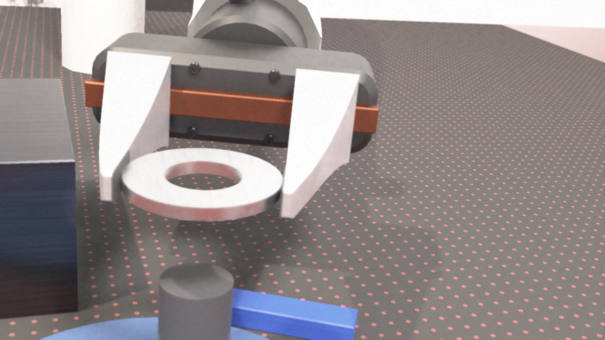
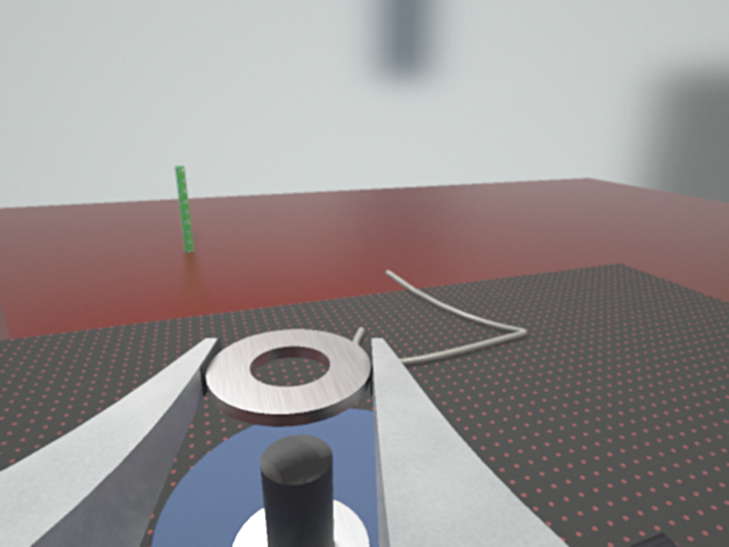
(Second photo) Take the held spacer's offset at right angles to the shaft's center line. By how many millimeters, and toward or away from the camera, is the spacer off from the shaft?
2 mm toward the camera.
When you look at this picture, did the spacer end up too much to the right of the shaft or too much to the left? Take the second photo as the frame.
left
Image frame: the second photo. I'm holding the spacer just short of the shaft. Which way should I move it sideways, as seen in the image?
Right.
